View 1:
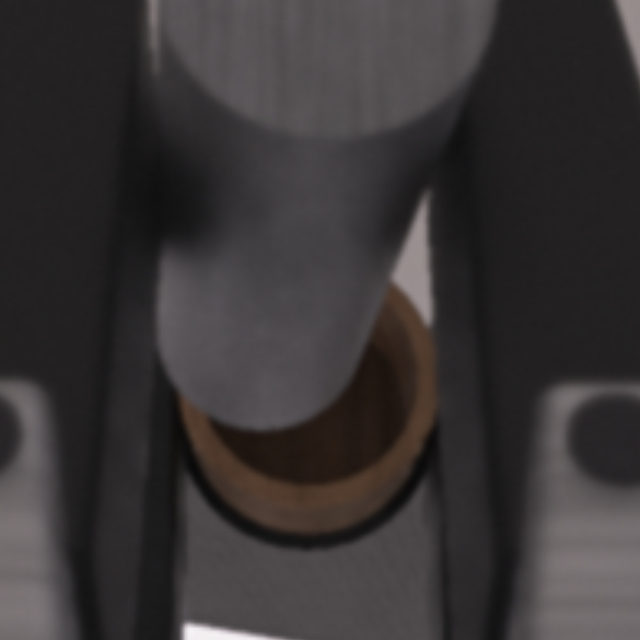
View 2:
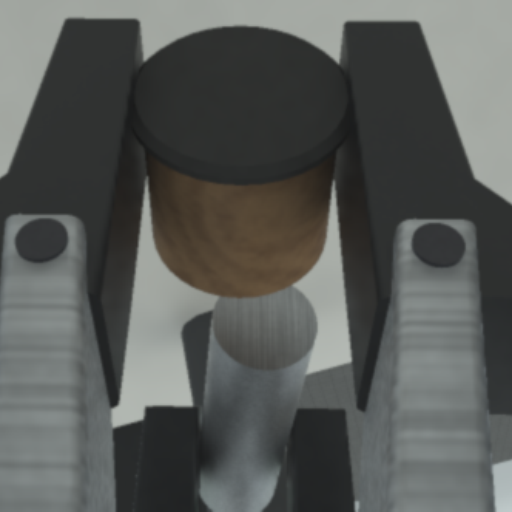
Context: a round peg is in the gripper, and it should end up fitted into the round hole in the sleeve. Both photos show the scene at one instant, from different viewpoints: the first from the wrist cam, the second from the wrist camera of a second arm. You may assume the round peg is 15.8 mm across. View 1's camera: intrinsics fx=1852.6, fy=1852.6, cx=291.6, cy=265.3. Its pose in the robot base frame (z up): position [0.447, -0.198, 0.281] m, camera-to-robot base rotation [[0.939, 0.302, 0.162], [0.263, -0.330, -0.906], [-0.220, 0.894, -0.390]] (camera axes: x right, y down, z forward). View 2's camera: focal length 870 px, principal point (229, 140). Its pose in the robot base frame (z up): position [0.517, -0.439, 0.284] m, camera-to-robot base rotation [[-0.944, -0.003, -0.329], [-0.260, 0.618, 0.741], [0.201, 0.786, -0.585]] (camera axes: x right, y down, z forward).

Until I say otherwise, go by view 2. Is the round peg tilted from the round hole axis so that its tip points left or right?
Right

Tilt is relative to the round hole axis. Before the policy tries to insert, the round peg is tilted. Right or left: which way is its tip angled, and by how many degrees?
Right, 4 degrees

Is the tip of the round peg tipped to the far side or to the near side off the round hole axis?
Near side

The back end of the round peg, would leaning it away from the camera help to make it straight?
No

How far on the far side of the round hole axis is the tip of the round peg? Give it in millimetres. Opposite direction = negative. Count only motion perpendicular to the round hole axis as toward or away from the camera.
-0.2

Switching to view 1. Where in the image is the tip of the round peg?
(260, 328)

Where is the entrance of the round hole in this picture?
(308, 376)

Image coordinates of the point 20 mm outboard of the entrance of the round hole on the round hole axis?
(311, 327)

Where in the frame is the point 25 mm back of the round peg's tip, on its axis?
(280, 222)

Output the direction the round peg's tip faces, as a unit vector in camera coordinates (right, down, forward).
[-0.07, 0.30, 0.95]

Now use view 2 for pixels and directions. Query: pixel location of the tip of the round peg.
(264, 321)

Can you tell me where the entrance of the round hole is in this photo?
(239, 228)

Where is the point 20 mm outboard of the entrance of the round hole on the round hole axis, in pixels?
(238, 316)

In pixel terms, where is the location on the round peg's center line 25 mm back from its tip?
(250, 398)

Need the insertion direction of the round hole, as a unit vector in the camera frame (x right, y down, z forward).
[0.00, -0.72, -0.69]

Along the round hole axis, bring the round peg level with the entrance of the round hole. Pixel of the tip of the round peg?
(269, 230)

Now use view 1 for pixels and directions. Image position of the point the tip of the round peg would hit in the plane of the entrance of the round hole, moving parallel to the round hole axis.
(264, 379)

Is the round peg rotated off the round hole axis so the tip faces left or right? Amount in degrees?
Left, 4°

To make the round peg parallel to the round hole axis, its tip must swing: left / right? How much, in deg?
Right, 4°

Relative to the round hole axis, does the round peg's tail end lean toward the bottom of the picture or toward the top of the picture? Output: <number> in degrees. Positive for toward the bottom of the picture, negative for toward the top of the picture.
-3
